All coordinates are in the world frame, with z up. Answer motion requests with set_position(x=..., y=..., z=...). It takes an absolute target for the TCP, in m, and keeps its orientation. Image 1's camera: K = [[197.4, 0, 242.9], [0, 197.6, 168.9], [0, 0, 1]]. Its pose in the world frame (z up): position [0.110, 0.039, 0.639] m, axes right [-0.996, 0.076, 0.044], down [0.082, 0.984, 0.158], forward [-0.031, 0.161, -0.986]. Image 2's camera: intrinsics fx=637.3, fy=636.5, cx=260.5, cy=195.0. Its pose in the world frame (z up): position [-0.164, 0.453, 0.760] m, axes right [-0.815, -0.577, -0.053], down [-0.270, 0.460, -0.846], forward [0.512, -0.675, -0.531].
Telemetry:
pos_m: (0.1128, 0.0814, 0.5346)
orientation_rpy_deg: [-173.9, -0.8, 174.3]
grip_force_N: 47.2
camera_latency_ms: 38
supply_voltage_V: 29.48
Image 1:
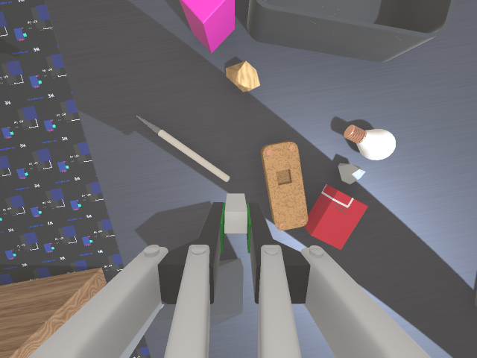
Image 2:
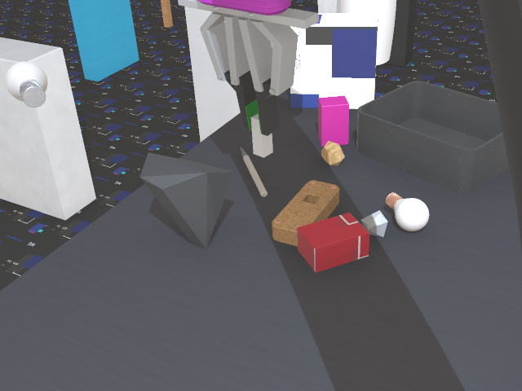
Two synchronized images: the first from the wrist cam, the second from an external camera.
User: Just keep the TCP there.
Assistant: set_position(x=0.1128, y=0.0814, z=0.5346)
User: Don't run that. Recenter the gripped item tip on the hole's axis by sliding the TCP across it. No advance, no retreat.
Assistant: set_position(x=0.0709, y=0.0753, z=0.5346)
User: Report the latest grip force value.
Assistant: 47.2 N
